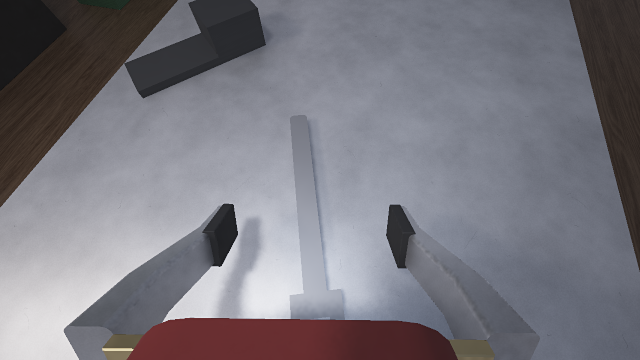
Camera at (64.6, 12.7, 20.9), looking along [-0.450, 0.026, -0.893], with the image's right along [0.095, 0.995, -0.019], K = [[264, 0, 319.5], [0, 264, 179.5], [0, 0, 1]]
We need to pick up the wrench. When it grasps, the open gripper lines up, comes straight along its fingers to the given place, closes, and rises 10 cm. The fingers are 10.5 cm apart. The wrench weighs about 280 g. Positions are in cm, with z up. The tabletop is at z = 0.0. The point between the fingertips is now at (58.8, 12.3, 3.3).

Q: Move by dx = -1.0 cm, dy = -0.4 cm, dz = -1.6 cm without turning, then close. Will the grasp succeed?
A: Yes.
